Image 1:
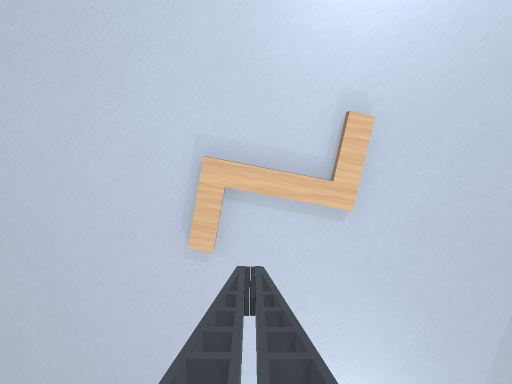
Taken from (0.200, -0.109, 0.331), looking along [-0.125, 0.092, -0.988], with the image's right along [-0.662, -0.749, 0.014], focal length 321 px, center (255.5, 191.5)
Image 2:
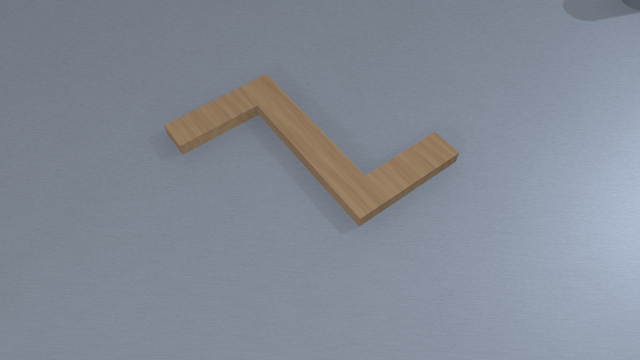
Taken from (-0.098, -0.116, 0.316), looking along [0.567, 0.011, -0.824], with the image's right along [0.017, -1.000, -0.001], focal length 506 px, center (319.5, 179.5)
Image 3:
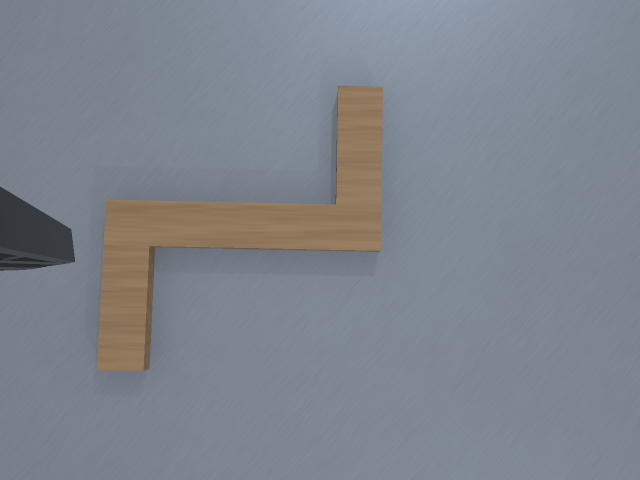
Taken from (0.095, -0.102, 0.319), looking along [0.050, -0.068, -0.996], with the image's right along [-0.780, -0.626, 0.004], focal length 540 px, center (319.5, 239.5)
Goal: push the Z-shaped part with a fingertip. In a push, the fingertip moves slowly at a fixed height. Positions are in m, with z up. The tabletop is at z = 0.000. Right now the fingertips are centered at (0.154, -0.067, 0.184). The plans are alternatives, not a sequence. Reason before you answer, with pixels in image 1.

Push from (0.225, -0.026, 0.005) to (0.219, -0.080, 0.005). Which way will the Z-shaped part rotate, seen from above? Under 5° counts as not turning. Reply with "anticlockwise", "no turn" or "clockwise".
Center of mass: (278, 183)
Path: (174, 178) to (217, 147)
Looking along the push, its line passes 0.066 m left of the center of mass.
Pushing on the left turns it clockwise.
Answer: clockwise

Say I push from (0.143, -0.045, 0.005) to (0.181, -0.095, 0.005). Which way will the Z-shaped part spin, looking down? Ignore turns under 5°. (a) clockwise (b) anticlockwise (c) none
Center of mass: (278, 183)
Path: (241, 225) to (253, 165)
Looking along the push, its line passes 0.029 m left of the center of mass.
Pushing on the left turns it clockwise.
Answer: a
